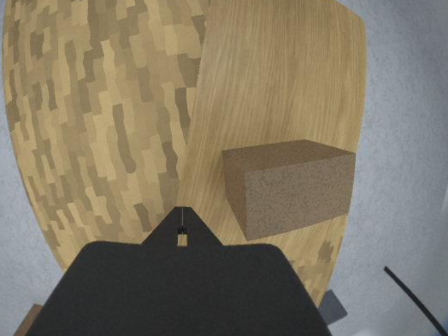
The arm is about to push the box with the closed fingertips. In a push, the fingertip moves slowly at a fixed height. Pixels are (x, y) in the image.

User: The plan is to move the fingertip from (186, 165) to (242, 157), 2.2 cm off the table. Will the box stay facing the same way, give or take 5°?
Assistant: No
